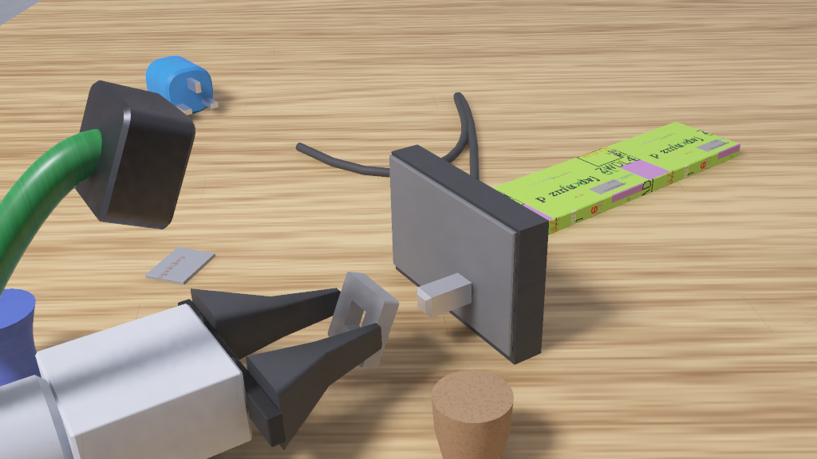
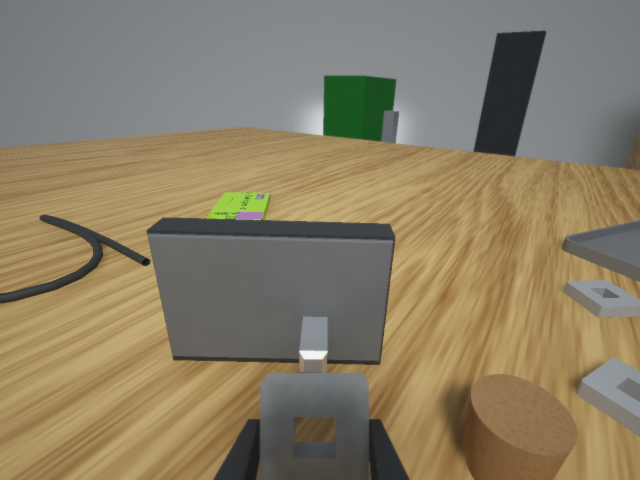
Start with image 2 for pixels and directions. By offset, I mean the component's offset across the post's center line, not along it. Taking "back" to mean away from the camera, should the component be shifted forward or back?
back
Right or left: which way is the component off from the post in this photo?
It's off to the right.
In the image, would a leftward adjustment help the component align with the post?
Yes
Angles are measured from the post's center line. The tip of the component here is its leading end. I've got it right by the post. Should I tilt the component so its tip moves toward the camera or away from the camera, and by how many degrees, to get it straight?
Tip toward the camera, 24.2°
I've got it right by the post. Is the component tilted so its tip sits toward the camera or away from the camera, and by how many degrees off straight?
Tip away from the camera, 24.2°
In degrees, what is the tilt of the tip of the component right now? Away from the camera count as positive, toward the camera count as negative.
+24.2°
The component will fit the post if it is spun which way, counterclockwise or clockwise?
clockwise
